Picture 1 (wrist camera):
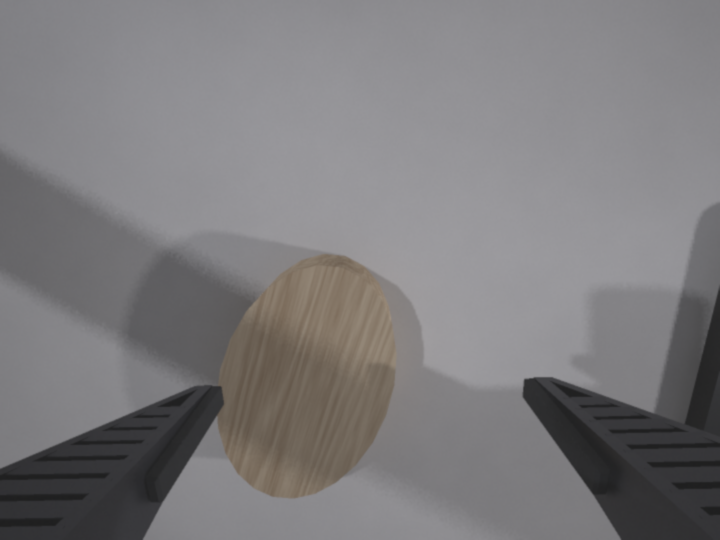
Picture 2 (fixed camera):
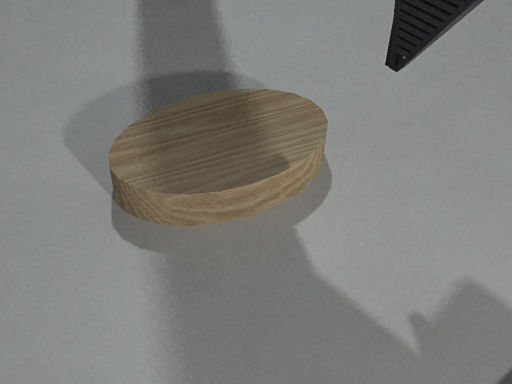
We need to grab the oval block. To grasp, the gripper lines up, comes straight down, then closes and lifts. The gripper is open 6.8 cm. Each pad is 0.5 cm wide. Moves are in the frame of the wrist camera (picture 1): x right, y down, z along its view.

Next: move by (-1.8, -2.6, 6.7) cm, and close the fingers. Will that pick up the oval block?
No

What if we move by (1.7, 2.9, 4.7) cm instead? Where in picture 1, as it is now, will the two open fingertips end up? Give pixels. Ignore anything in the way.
(321, 428) and (510, 424)
